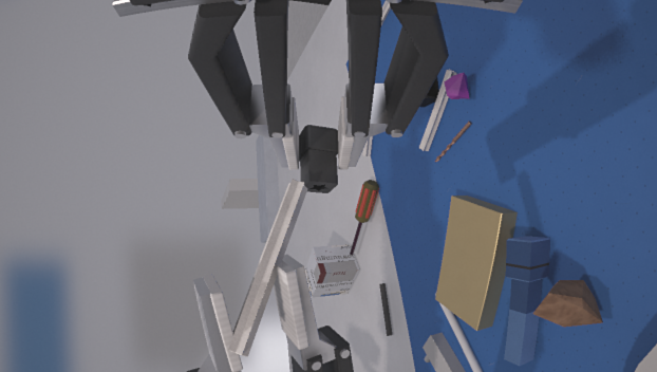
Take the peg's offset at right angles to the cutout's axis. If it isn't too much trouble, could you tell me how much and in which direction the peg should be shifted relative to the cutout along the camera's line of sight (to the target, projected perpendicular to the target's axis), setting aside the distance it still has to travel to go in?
15.2 mm away from the camera

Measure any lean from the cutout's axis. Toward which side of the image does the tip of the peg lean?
Right

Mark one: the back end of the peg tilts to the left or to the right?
left

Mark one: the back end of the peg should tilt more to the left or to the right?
right

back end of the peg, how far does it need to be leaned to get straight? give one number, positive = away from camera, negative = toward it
+7°

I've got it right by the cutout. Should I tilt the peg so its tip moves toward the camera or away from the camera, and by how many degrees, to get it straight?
Tip toward the camera, 7°

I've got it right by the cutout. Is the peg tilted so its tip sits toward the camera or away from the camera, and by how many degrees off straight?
Tip away from the camera, 7°

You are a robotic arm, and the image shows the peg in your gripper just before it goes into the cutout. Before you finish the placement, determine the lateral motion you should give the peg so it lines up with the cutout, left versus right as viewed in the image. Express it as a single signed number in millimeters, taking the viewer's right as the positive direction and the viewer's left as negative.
+9.9 mm

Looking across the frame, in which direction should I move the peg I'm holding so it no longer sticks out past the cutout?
To the right.
